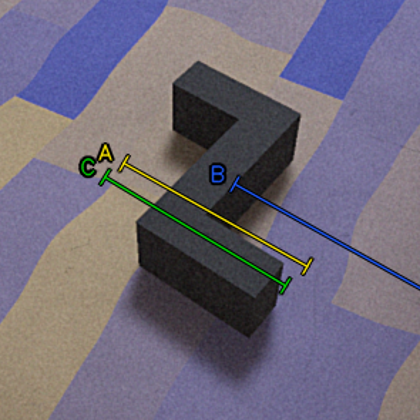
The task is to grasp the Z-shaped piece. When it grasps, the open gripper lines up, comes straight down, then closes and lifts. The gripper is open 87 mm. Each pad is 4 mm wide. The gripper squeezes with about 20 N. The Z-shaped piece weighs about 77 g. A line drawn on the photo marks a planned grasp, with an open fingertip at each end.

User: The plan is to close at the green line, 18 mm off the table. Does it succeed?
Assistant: Yes.
